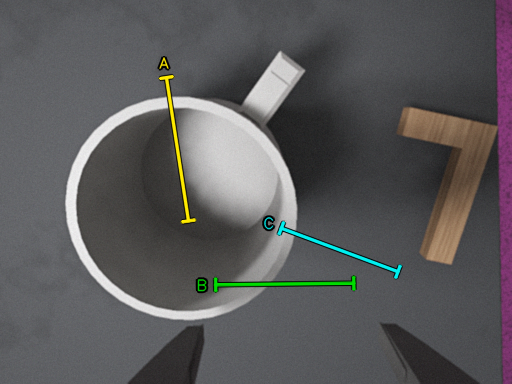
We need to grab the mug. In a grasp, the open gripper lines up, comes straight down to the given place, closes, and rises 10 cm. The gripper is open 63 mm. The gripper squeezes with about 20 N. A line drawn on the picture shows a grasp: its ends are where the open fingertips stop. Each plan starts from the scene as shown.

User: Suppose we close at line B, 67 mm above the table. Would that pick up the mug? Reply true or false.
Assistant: false

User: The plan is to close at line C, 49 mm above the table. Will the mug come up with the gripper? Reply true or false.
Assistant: false
